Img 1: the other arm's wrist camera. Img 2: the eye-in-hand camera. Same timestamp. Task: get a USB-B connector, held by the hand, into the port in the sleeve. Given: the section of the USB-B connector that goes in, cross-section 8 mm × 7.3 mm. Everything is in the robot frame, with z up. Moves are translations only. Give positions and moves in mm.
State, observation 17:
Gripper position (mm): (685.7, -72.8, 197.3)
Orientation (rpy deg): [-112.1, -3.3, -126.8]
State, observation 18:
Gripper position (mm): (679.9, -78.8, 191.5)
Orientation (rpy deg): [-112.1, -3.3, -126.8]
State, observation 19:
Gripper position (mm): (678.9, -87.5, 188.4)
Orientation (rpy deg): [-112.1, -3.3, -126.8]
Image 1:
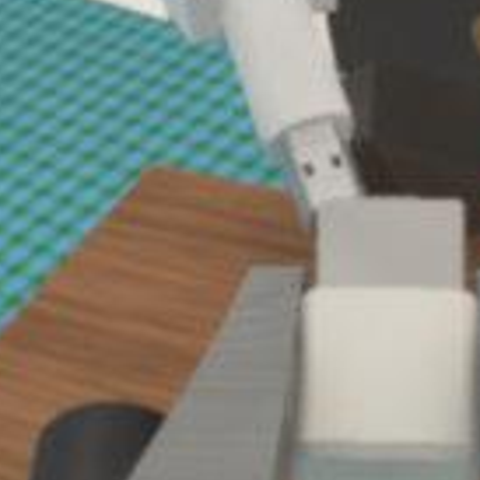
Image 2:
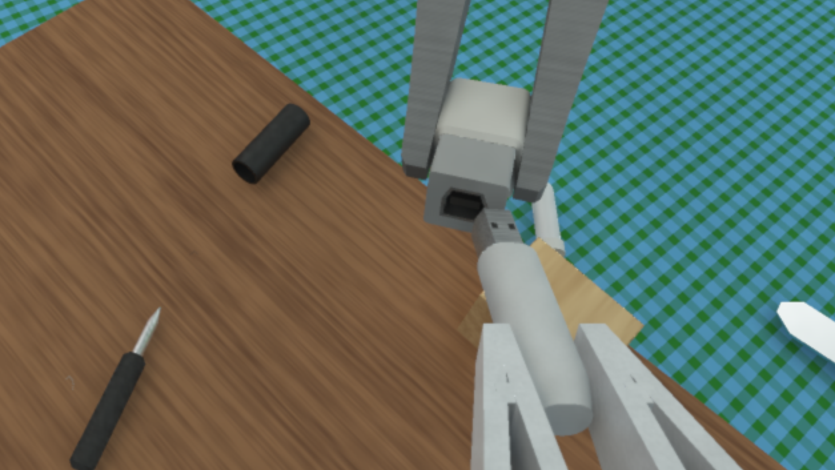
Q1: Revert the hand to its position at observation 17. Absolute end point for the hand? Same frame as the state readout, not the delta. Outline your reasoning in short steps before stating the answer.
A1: Now at (678.9, -87.5, 188.4)
Move by (6.8, 14.7, 8.9)
x: 678.9 + 6.8 = 685.7
y: -87.5 + 14.7 = -72.8
z: 188.4 + 8.9 = 197.3
So: (685.7, -72.8, 197.3)

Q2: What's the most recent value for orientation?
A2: [-112.1, -3.3, -126.8]
